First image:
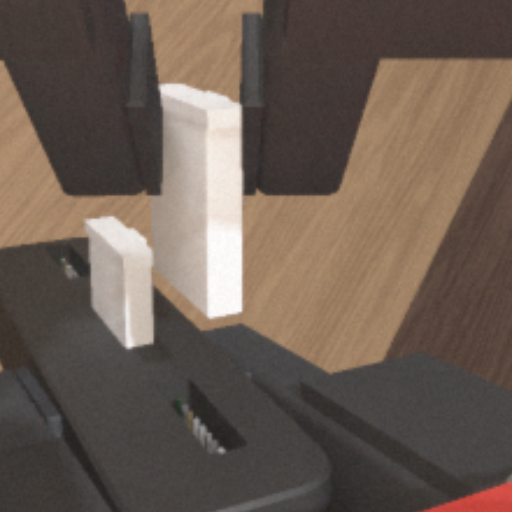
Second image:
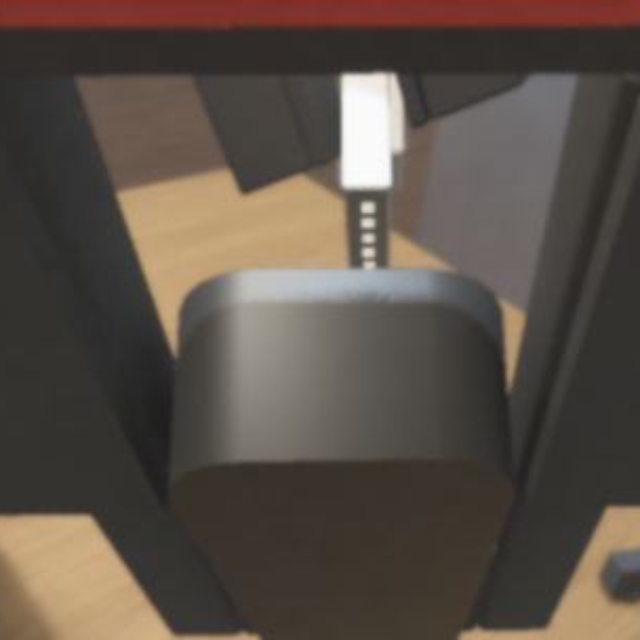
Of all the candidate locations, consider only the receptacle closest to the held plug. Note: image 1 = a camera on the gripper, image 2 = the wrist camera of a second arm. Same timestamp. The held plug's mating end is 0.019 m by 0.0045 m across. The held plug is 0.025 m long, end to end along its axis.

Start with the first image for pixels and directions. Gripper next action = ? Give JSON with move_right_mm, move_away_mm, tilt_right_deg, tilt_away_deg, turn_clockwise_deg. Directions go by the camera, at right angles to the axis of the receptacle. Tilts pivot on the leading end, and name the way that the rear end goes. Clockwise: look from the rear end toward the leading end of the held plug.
{"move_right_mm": 0.3, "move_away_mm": 0.0, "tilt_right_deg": 0, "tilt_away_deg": 0, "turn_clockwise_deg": 0}

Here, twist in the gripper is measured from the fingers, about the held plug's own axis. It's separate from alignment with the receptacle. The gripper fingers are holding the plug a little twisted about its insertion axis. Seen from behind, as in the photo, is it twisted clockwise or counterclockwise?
Counterclockwise
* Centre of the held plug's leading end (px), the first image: (194, 289)
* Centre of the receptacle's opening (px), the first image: (198, 412)
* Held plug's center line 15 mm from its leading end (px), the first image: (193, 174)
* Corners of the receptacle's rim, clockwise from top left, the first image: (154, 384), (188, 376), (249, 445), (211, 455)
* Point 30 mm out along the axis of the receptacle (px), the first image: (195, 193)
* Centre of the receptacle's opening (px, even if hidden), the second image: (374, 407)
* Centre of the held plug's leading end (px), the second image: (368, 259)
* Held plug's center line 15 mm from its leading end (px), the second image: (367, 143)
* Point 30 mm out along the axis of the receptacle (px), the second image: (370, 160)
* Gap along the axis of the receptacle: 17.4 mm
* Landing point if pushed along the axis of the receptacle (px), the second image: (371, 408)
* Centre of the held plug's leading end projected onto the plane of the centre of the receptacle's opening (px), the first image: (196, 413)
